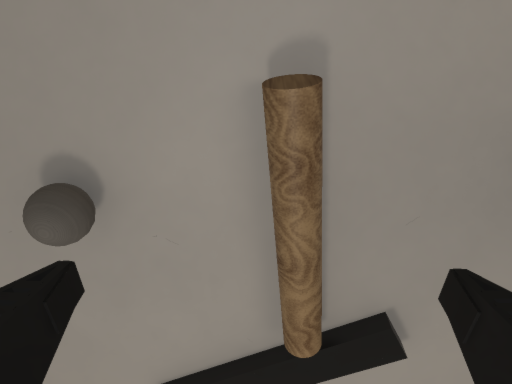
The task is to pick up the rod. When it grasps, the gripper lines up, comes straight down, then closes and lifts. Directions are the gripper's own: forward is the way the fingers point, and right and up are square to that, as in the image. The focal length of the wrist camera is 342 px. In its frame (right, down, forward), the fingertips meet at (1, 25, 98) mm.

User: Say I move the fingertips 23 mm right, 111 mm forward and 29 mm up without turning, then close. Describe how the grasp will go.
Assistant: It's held firmly, and lifts cleanly.

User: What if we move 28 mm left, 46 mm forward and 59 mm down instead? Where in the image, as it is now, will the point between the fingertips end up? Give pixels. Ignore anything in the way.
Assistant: (202, 296)

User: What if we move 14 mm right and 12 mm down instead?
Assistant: (306, 310)

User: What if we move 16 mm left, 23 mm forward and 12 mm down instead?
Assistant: (217, 256)
